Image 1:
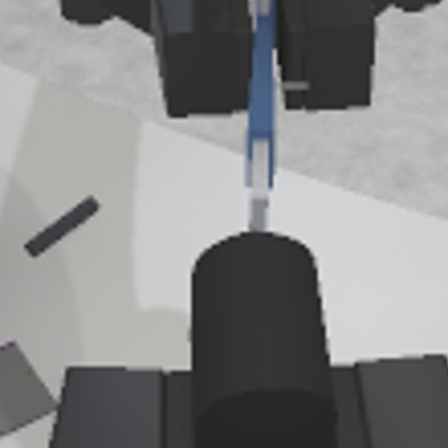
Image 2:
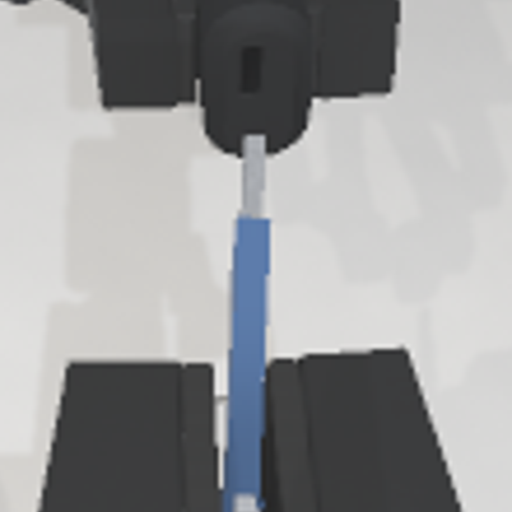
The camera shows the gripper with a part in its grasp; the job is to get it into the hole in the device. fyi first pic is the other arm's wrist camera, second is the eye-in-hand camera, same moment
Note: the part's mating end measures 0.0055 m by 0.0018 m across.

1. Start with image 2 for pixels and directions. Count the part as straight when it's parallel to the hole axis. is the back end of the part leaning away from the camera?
yes
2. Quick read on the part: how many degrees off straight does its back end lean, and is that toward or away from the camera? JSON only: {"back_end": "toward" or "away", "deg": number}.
{"back_end": "away", "deg": 9}
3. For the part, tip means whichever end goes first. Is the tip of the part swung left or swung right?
It's swung right.
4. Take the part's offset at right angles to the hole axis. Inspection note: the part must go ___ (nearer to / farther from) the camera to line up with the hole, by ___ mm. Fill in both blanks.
Nearer to, 3.0 mm
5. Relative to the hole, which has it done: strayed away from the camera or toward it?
away
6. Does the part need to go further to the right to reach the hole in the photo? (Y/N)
Y
